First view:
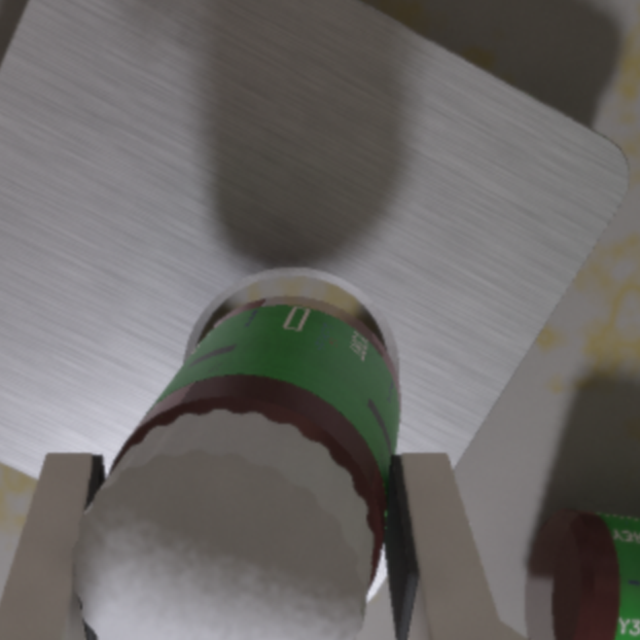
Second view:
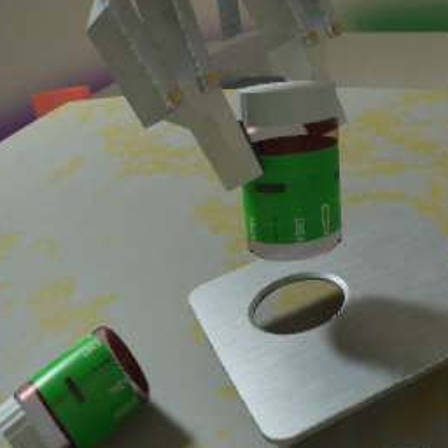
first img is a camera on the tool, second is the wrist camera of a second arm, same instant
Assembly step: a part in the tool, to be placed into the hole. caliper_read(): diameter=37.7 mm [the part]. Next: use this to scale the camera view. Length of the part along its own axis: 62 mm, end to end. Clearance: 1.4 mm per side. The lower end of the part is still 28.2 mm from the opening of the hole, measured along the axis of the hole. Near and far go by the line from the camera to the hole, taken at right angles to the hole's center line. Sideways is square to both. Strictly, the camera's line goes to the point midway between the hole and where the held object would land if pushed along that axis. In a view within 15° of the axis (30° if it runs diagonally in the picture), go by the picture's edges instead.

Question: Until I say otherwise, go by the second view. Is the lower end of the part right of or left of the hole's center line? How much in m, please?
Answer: right, 0.0044 m

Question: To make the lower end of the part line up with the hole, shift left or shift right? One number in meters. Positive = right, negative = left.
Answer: -0.0044

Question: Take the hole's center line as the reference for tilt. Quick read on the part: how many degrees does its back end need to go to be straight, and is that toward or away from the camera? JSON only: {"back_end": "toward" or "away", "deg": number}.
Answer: {"back_end": "toward", "deg": 9}

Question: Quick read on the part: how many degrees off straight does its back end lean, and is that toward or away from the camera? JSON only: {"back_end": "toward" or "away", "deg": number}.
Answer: {"back_end": "away", "deg": 9}

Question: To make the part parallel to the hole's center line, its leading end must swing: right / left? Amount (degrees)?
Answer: right, 7°

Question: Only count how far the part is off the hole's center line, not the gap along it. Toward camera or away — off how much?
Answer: 3.7 mm toward the camera.

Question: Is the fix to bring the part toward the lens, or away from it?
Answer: Away from the lens, 3.7 mm.
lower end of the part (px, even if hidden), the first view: (294, 395)
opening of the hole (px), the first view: (291, 372)
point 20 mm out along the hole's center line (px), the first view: (295, 408)
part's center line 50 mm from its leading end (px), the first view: (235, 536)
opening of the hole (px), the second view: (297, 301)
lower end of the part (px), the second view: (295, 245)
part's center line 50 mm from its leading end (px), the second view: (287, 118)
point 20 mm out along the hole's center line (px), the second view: (287, 261)
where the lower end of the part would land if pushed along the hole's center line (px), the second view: (309, 303)
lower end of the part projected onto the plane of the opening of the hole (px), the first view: (287, 346)

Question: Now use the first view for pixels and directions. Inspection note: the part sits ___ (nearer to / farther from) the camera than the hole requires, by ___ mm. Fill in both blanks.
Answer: Nearer to, 5.8 mm

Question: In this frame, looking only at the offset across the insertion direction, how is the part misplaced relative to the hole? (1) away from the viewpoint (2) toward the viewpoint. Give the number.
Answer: 2
